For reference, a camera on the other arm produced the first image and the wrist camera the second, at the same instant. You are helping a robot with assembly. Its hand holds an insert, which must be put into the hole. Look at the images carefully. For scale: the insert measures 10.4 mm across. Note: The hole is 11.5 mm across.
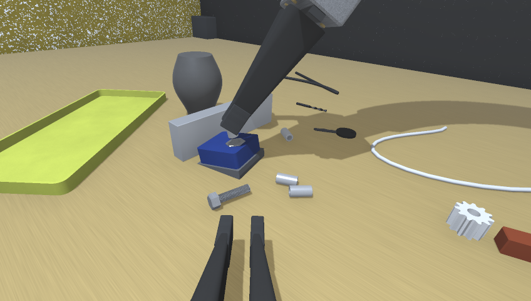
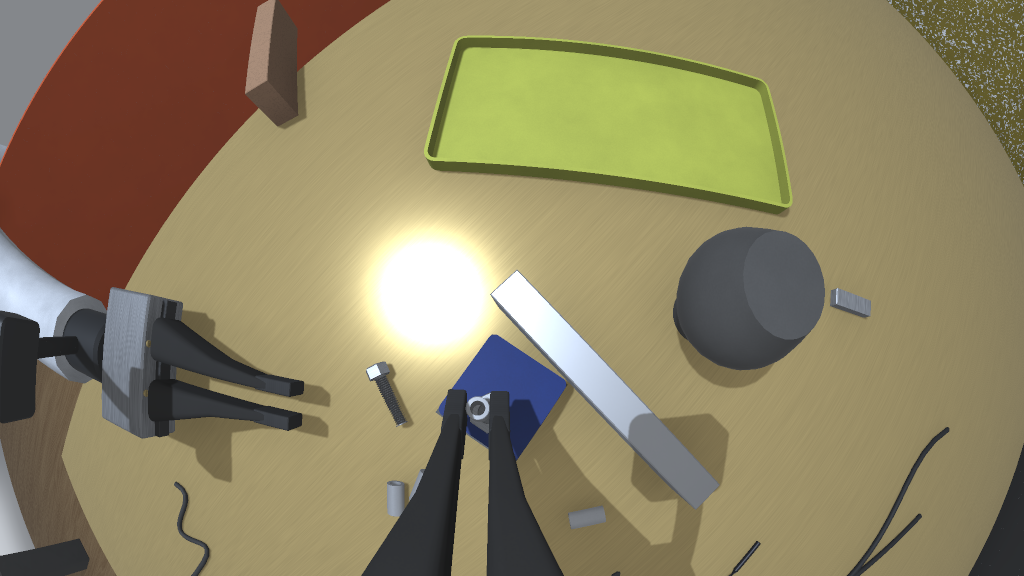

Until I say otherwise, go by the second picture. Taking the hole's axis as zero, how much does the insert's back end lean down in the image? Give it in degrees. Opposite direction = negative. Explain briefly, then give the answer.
Tip at [479, 411]
20 mm back along its center line: [477, 408]
If it were straight, that would be at [477, 410]
The difference has a component of 2.3 px up in the image
At about 2.3 px/mm, that's 2.3 / 2.3 = 1.0 mm
Its back end leans asin(1.0 / 20) = 3° that way, so its tip points down in the image
So: -3
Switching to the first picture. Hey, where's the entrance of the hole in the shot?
[235, 141]
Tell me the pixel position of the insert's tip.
[233, 136]
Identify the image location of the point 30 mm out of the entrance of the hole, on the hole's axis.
[229, 114]
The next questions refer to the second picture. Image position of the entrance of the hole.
[489, 412]
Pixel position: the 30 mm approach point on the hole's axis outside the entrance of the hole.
[488, 411]
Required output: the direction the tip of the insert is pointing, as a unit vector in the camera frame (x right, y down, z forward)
[-0.04, 0.39, 0.92]
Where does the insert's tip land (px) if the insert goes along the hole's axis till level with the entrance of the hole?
[480, 411]
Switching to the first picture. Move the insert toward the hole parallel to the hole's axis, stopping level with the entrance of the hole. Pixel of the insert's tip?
[234, 143]
